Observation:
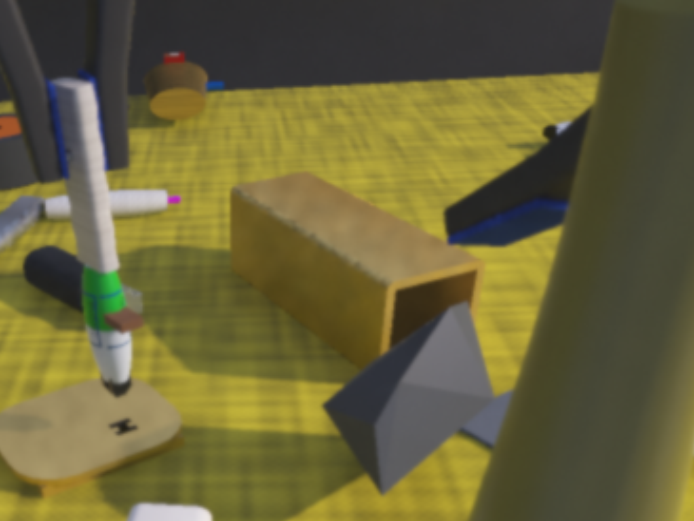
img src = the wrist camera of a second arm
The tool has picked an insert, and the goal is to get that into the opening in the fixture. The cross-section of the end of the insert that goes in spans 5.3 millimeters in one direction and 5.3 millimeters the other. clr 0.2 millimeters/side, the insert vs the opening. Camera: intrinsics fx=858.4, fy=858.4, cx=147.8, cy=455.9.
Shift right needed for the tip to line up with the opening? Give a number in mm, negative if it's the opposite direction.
0.4
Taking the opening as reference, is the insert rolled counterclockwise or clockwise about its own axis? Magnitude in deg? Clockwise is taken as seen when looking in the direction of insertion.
Hard to tell from this view: somewhere between 10° clockwise and 28° counterclockwise. A closer look or another angle would help.
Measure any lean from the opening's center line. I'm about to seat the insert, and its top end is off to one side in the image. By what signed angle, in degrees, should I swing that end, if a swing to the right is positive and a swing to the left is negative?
3°
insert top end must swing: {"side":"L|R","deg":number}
{"side":"R","deg":3}
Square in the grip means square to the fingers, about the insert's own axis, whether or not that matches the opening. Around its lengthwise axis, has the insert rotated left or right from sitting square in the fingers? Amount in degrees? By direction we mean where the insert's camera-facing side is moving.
Can't tell exactly from this view: somewhere between 6° right and 44° right. I'd look again from closer, or from another side.
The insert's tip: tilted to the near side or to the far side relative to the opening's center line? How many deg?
Near side, 2°
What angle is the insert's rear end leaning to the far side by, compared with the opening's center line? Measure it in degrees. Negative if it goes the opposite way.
2
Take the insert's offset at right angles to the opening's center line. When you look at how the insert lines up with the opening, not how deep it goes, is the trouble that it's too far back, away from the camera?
No
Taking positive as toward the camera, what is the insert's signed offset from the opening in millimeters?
+1.6 mm
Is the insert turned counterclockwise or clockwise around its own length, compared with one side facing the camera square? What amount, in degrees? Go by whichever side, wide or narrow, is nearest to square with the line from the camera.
Unclear from this view: probably between 3° clockwise and 36° counterclockwise. A closer look or another angle would help.
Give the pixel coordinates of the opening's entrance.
x=123, y=426
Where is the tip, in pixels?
x=118, y=394
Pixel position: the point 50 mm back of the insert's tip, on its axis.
x=86, y=185
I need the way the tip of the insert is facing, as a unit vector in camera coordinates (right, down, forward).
[0.11, 0.82, 0.56]
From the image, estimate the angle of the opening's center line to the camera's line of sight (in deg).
57°
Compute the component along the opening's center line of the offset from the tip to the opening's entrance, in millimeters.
10.5 mm
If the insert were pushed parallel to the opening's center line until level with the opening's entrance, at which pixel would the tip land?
x=121, y=430
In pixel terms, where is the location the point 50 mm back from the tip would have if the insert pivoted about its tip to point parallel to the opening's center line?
x=98, y=186
